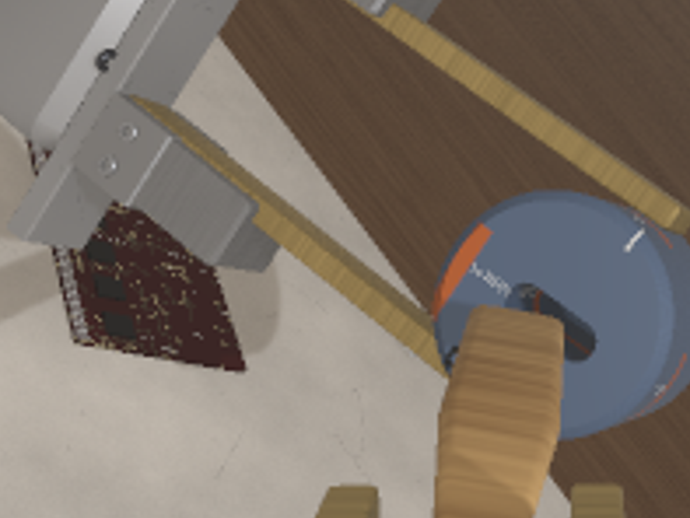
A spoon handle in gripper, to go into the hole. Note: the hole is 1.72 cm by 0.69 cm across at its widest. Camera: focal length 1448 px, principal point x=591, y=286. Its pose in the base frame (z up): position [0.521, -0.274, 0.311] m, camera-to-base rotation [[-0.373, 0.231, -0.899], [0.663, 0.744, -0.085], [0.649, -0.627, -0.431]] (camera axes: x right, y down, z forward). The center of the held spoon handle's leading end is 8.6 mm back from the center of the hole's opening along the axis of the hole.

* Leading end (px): x=517, y=318
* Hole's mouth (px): x=550, y=322
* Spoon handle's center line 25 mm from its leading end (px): x=509, y=364
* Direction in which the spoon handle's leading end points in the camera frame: [0.00, -0.23, 0.97]
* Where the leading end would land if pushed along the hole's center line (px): x=533, y=318
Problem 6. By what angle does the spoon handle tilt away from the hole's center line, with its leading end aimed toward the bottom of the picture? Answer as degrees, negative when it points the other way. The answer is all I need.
-15
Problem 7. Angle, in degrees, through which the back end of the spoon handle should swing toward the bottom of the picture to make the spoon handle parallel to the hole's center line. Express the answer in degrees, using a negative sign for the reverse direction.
-15
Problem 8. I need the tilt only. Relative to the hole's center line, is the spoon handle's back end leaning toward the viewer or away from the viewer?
Toward
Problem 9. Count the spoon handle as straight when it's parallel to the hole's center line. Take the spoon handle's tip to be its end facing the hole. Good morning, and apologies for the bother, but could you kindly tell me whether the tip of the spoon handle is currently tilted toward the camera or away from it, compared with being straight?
Away
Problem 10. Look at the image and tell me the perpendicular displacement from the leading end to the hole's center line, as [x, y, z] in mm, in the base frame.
[-0.2, 2.3, 1.7]
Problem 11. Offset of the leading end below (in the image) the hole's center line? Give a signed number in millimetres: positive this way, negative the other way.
-0.7
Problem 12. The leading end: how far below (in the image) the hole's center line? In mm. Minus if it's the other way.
-0.7
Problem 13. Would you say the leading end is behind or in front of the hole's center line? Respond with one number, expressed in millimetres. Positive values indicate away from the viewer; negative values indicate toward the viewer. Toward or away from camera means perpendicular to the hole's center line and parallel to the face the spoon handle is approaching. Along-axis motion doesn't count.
2.8
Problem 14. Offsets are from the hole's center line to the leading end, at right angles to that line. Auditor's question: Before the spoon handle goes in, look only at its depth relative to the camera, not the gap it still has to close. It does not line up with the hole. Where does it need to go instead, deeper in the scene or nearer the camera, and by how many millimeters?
Nearer the camera, 2.8 mm
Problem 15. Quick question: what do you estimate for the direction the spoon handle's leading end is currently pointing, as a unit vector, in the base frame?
[-0.93, -0.26, -0.28]
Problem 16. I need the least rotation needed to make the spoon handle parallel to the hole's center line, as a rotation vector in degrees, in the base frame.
[5, 1, -19]
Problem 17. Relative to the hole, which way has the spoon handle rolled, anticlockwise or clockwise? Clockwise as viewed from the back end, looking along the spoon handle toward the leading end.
Anticlockwise
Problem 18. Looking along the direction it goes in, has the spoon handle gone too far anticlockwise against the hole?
Yes
